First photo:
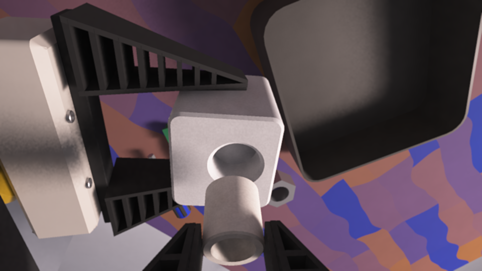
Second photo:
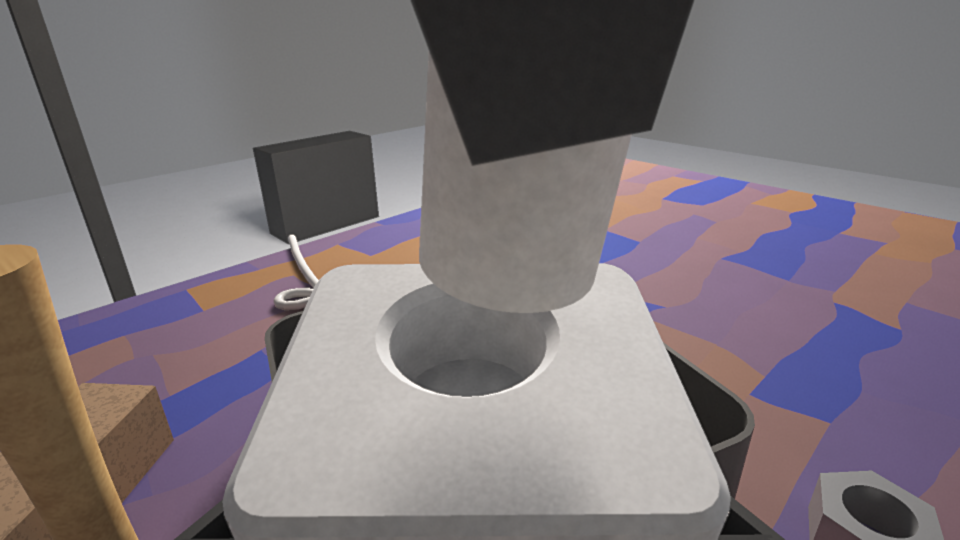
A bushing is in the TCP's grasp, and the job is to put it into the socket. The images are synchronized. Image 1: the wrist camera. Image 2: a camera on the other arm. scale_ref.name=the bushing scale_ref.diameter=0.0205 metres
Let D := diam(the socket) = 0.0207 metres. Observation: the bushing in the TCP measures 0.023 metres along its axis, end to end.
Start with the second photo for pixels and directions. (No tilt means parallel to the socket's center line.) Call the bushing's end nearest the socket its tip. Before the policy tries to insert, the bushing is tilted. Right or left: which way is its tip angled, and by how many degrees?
Left, 6 degrees

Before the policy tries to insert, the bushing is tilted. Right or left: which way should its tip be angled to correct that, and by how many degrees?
Right, 6 degrees

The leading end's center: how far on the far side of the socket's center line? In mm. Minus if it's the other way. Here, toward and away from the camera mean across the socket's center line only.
-1.4

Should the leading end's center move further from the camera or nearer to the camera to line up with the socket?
Further

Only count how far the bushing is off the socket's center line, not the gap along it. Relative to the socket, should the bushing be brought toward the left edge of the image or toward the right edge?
It should be brought toward the left edge.

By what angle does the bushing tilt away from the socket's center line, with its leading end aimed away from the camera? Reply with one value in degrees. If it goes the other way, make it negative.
-1
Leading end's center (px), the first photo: (231, 193)
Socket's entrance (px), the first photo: (236, 166)
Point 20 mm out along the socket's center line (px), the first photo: (237, 201)
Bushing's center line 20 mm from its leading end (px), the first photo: (233, 241)
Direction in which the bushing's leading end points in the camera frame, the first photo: [-0.04, -0.61, 0.79]
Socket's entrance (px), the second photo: (467, 329)
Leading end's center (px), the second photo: (506, 260)
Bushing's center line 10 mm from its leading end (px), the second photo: (518, 180)
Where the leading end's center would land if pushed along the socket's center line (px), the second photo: (504, 336)
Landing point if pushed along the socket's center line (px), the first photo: (231, 174)

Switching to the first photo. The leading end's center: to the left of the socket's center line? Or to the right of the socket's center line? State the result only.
Left

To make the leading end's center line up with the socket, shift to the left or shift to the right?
Right
